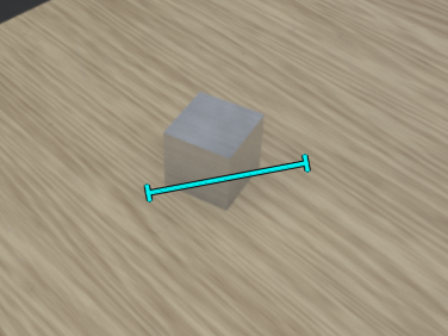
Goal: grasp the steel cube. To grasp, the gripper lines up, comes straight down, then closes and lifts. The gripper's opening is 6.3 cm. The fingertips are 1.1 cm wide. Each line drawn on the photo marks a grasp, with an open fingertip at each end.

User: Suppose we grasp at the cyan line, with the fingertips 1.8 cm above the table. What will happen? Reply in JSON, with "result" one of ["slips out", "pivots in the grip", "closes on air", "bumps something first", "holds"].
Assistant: {"result": "slips out"}
